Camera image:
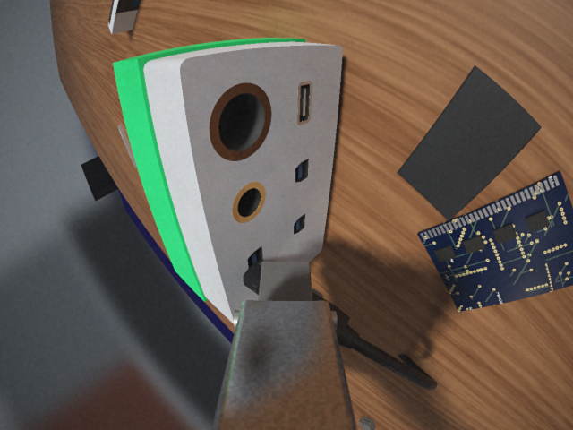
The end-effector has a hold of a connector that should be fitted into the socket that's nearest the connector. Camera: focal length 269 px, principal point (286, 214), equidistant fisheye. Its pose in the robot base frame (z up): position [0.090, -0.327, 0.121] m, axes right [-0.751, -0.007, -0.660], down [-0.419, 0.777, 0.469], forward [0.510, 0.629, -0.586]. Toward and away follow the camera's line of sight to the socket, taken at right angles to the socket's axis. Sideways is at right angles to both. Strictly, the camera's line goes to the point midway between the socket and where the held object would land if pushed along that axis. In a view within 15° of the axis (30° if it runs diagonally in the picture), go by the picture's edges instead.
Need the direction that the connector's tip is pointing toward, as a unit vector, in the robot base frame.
[0.99, -0.11, 0.11]
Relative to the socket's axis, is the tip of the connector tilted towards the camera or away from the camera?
Towards
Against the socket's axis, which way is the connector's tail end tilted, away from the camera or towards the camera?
Away
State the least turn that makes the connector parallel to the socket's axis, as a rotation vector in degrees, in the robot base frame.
[0, 6, 7]
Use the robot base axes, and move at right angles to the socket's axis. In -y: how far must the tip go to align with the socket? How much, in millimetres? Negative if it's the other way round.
+3.9
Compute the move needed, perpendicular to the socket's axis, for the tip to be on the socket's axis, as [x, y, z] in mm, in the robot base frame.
[0.0, -3.9, -4.7]
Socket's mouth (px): (255, 258)
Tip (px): (249, 273)
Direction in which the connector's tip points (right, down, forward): [-0.81, -0.45, 0.37]
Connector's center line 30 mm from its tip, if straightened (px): (312, 320)
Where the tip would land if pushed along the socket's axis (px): (247, 272)
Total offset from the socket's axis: 6.1 mm
